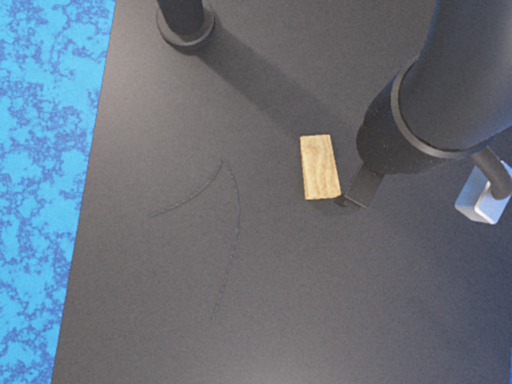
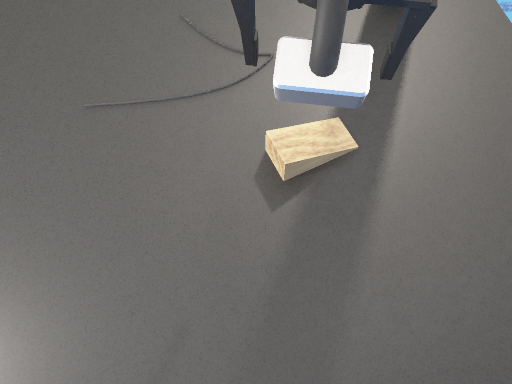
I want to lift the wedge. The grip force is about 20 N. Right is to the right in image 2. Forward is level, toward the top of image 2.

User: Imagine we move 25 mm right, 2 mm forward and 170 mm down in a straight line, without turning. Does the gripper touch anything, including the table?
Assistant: Yes.
